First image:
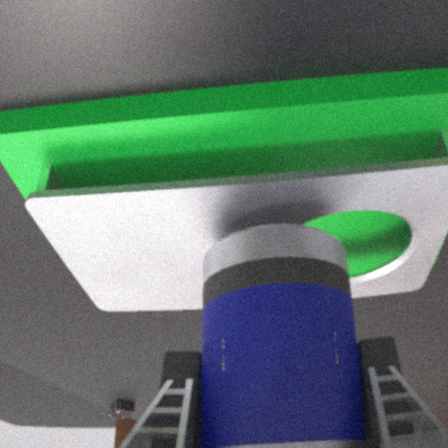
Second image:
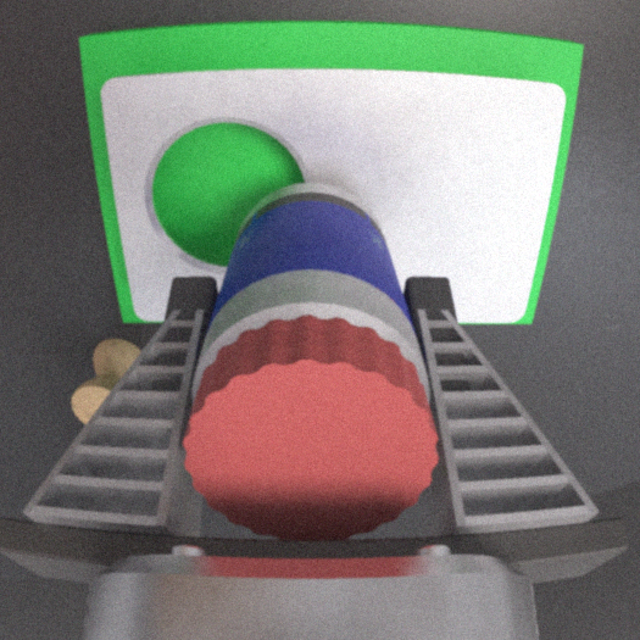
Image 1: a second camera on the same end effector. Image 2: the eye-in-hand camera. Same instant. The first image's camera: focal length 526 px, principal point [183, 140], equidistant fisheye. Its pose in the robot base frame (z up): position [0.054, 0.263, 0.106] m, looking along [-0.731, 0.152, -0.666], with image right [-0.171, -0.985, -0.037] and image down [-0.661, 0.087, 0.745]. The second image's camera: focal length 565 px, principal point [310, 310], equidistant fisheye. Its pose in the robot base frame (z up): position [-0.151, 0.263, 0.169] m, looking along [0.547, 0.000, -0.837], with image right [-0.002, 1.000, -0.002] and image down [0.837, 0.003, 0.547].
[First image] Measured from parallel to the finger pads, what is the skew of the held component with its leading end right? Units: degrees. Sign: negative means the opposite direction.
0
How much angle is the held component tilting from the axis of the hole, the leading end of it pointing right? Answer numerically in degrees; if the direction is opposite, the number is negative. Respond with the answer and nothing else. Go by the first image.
0
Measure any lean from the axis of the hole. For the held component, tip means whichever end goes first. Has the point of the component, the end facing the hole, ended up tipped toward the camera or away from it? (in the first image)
Toward the camera
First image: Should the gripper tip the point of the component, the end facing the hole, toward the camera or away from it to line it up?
Away from it
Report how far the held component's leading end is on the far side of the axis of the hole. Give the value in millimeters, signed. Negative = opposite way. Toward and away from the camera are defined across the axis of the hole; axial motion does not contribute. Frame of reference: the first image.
-15
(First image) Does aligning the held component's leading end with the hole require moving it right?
yes
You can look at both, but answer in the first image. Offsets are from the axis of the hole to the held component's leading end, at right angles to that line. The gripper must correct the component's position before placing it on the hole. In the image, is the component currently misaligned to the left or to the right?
To the left
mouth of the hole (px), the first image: [346, 252]
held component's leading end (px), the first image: [274, 254]
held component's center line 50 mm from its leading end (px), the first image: [282, 428]
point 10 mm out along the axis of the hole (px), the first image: [350, 280]
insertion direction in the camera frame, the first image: [0.04, -0.75, 0.67]
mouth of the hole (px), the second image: [227, 200]
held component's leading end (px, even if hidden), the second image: [310, 252]
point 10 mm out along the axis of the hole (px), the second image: [222, 214]
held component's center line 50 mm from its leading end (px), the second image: [310, 352]
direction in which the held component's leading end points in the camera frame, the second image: [0.00, -0.49, 0.87]
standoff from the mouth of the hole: 6 mm
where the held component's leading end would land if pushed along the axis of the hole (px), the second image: [310, 243]
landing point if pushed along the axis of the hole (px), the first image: [273, 237]
